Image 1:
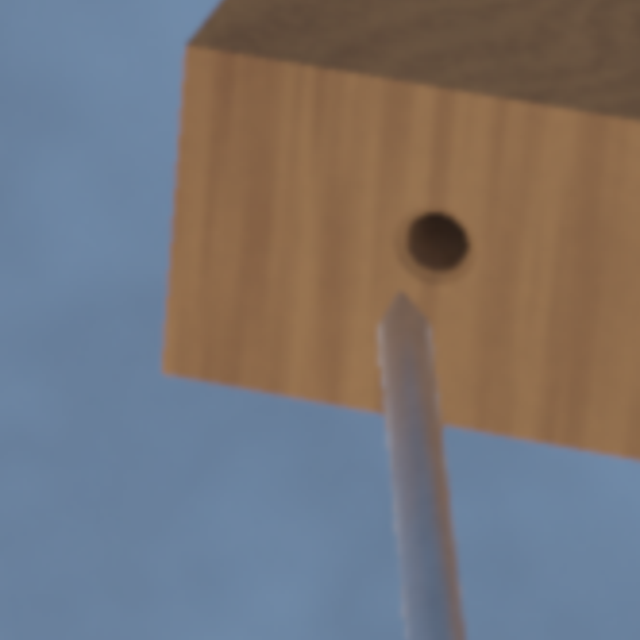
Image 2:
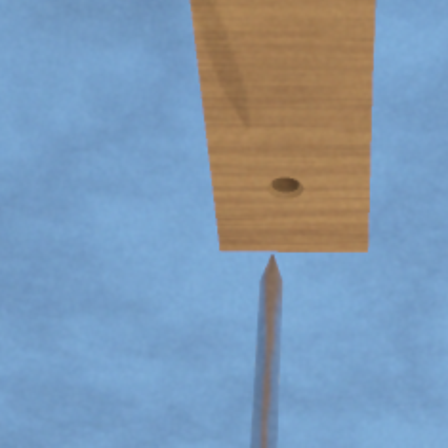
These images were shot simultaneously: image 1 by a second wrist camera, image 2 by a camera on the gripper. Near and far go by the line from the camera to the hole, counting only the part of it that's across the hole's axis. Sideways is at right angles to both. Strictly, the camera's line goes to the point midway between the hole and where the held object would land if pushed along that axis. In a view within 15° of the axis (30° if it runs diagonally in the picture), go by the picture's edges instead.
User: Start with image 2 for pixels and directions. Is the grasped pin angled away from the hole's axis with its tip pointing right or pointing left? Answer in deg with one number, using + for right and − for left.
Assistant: 0
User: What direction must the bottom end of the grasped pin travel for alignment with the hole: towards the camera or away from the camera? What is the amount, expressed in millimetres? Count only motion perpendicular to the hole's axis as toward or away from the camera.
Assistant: towards, 0.1 mm
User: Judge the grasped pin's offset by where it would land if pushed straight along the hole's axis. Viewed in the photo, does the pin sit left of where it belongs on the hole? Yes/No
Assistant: Yes
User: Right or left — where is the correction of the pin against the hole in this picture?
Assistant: Right
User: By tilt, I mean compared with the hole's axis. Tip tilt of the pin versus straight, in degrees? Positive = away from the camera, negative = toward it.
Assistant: +16°
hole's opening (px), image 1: (435, 246)
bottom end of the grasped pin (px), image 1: (400, 294)
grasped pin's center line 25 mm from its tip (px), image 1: (433, 610)
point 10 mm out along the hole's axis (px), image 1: (384, 340)
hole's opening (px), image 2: (285, 188)
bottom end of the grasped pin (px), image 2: (272, 255)
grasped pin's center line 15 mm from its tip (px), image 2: (266, 391)
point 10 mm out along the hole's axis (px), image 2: (281, 282)
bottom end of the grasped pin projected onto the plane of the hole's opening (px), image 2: (276, 188)
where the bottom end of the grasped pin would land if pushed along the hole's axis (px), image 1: (437, 226)
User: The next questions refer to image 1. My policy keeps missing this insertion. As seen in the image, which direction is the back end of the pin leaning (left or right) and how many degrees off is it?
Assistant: Right, 15 degrees
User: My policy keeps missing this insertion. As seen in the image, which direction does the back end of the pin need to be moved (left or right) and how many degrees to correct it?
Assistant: Left, 15 degrees
